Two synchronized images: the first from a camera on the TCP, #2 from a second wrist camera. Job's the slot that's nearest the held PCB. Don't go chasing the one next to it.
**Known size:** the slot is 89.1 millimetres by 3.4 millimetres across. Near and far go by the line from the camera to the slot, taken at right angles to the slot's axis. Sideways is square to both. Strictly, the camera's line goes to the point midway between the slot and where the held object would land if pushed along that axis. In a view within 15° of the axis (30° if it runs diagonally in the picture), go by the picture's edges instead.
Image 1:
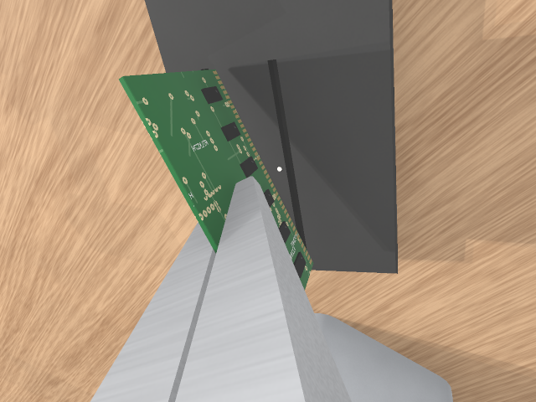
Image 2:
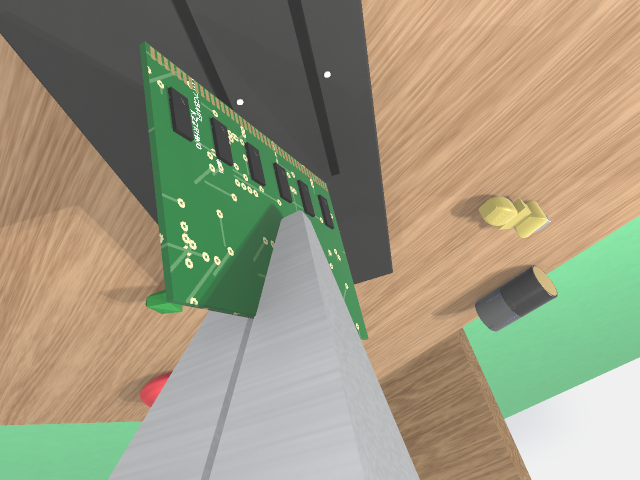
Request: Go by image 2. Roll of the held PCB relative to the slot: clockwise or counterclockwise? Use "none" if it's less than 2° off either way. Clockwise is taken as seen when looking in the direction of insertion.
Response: counterclockwise

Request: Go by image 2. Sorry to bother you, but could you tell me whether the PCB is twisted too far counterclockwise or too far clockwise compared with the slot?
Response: Counterclockwise

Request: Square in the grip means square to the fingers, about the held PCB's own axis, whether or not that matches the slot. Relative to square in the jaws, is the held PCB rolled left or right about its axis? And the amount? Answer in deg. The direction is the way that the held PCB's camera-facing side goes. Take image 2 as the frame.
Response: right, 1°

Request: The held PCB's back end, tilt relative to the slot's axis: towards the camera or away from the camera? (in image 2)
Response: away

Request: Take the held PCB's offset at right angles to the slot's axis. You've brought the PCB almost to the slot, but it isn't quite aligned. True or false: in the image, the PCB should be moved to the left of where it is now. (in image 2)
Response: True

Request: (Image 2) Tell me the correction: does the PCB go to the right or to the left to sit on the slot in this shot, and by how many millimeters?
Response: To the left, 8 millimeters

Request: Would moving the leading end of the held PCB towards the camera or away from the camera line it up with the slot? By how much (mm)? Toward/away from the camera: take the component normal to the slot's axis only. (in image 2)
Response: towards, 3 mm

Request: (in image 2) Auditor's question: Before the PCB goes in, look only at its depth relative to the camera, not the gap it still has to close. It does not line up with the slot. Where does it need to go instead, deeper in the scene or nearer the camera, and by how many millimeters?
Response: Nearer the camera, 3 mm
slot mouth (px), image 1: (289, 168)
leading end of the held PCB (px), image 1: (265, 172)
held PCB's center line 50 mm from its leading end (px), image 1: (219, 218)
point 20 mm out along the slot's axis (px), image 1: (278, 191)
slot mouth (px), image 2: (225, 106)
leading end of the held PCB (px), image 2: (257, 131)
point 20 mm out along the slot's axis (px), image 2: (234, 151)
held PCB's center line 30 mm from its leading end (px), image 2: (276, 220)
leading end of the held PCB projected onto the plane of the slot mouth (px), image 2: (251, 109)
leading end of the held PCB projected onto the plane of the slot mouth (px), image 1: (272, 160)
